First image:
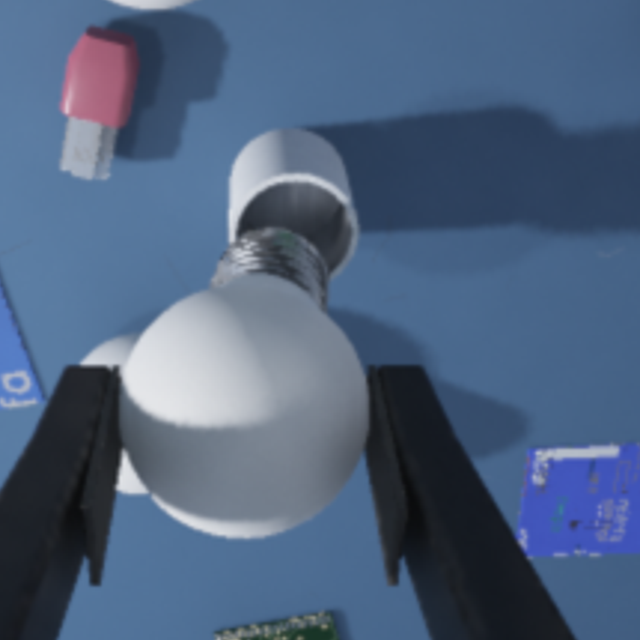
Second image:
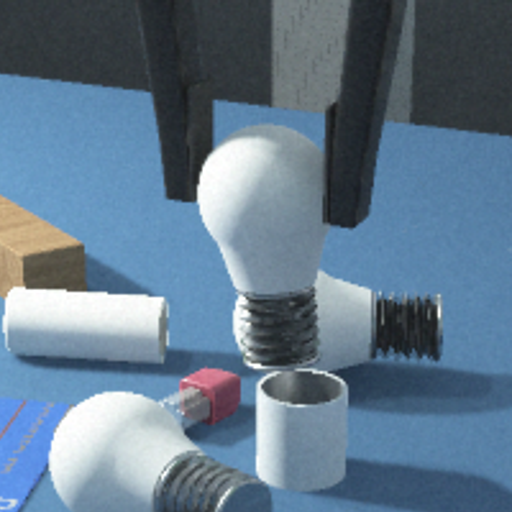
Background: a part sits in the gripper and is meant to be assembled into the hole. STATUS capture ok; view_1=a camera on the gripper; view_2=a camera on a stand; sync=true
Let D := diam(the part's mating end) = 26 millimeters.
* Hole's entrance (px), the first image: (293, 235)
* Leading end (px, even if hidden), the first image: (272, 278)
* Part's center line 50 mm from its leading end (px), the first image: (246, 397)
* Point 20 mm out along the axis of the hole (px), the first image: (298, 275)
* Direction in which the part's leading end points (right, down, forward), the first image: [0.12, -0.46, 0.88]
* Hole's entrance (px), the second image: (302, 387)
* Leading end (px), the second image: (282, 360)
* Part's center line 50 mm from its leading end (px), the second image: (269, 207)
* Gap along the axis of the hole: 10.8 mm
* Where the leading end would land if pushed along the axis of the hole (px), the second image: (281, 391)
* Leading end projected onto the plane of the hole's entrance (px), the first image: (271, 256)

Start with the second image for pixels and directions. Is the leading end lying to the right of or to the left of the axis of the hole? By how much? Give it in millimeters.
Left, 6.7 mm

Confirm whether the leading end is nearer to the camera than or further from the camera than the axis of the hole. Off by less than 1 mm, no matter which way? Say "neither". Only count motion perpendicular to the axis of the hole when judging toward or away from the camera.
Nearer

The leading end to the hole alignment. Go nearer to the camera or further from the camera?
Further

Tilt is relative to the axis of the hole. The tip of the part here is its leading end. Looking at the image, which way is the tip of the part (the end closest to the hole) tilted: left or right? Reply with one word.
right

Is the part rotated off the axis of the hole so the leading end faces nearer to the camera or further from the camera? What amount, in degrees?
Nearer, 5.4 deg

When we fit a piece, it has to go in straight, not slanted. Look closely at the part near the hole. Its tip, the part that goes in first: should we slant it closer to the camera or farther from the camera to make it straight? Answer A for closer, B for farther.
B

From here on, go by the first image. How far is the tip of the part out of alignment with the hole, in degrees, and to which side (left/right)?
6.6 degrees, right

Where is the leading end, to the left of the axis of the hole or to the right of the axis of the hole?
Left
